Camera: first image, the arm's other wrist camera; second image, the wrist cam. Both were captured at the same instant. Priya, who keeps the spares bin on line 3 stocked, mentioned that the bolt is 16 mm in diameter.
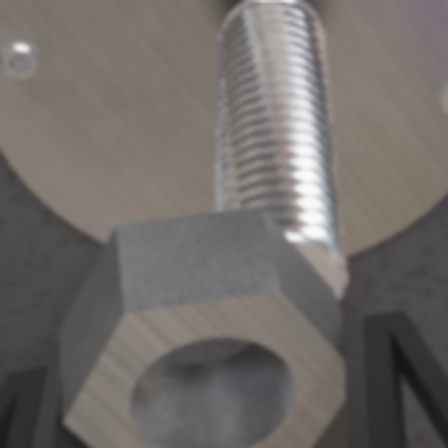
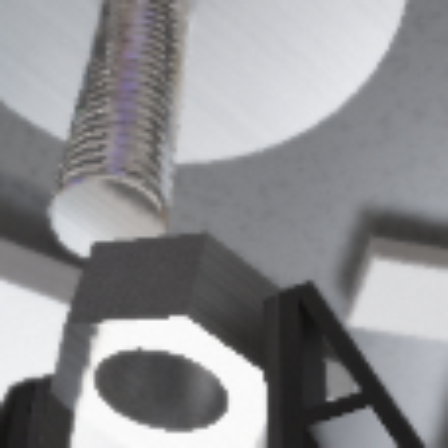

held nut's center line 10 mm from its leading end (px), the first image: (209, 373)
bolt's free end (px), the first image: (280, 285)

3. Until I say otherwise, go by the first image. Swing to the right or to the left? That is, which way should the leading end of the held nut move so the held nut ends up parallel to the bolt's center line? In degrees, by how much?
right, 8 degrees

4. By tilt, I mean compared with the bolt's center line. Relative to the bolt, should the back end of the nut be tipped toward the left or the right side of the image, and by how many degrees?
Toward the left side, 8 degrees
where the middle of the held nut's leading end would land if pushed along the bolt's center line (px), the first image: (200, 241)
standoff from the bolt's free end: 10.6 mm

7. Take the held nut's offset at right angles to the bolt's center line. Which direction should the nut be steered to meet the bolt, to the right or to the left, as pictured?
It should be steered to the right.

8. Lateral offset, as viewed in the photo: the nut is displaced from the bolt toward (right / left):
Left
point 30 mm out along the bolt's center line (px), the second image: (76, 396)
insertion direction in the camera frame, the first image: [-0.02, -0.57, 0.82]
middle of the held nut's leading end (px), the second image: (182, 307)
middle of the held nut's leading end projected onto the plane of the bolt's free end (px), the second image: (188, 250)
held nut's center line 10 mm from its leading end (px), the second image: (166, 368)
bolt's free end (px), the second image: (107, 222)

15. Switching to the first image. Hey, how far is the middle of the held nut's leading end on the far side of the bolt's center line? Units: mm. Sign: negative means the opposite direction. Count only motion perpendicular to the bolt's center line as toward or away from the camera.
-6.8
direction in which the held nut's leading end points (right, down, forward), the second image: [0.17, -0.63, 0.76]

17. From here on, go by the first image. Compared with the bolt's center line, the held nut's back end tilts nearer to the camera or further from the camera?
nearer
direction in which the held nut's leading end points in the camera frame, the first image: [-0.16, -0.53, 0.83]
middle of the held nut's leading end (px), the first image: (198, 307)

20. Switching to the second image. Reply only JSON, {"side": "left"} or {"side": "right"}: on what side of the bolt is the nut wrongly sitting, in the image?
{"side": "right"}

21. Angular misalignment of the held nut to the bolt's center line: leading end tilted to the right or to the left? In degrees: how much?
right, 7 degrees

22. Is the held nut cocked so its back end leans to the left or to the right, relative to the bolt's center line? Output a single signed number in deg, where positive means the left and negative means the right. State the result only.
7
